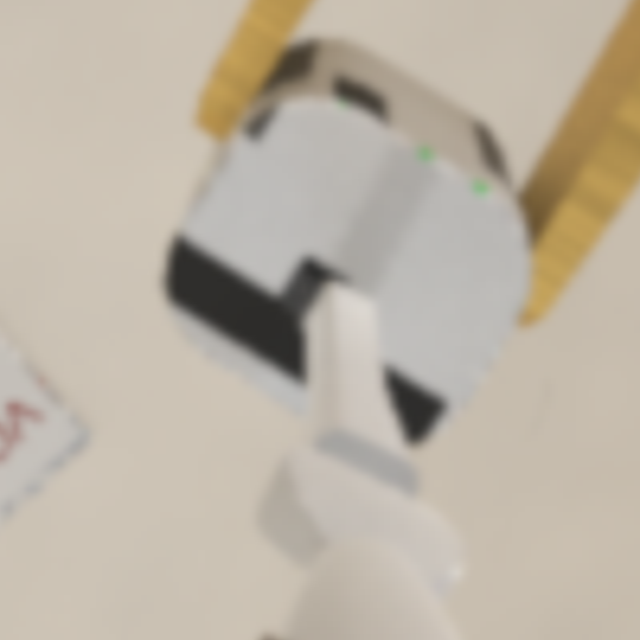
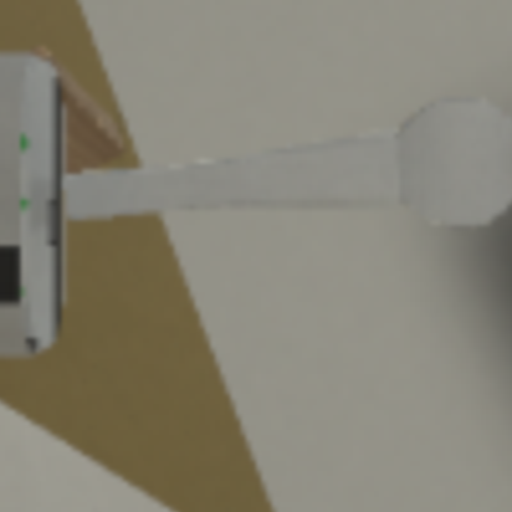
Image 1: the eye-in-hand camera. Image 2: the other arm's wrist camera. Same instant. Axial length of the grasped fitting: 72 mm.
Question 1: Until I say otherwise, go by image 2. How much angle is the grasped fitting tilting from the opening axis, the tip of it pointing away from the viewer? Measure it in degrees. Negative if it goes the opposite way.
-2

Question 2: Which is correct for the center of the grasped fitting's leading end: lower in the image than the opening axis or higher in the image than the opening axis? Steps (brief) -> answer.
Tip at x=68, y=197, opening at x=51, y=222
Gap along the axis ≈ 1.3 mm
Pushed straight in, it lands at x=51, y=196
Its miss has a component of 25.3 px toward the top of the picture
Scale that way ≈ 12.22 px/mm
Offset = 25.3 / 12.22 = 2.1 mm
So: higher

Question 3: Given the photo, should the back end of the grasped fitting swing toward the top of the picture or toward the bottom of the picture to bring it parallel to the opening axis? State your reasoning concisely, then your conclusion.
Tip at x=68, y=197
30 mm back along its center line: x=430, y=164
If it were straight, that would be at x=433, y=197
The difference has a component of 33.1 px toward the top of the picture
At about 11.85 px/mm, that's 33.1 / 11.85 = 2.8 mm
Its back end leans asin(2.8 / 30) = 5° that way, so its tip points toward the bottom of the picture
So: down
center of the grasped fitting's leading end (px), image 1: x=339, y=312
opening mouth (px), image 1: x=314, y=291
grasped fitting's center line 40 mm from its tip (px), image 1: x=367, y=604
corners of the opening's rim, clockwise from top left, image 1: x=305, y=252, x=353, y=282, x=323, y=330, x=275, y=300
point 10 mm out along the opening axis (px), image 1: x=309, y=332
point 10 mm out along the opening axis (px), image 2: x=175, y=222
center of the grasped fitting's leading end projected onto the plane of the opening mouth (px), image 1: x=339, y=307

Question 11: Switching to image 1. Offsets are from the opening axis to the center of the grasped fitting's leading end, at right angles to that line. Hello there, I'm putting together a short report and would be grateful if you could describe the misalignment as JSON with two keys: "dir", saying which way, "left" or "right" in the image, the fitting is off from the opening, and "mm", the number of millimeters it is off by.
{"dir": "right", "mm": 1.9}

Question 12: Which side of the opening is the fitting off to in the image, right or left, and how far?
Right, 1.9 mm
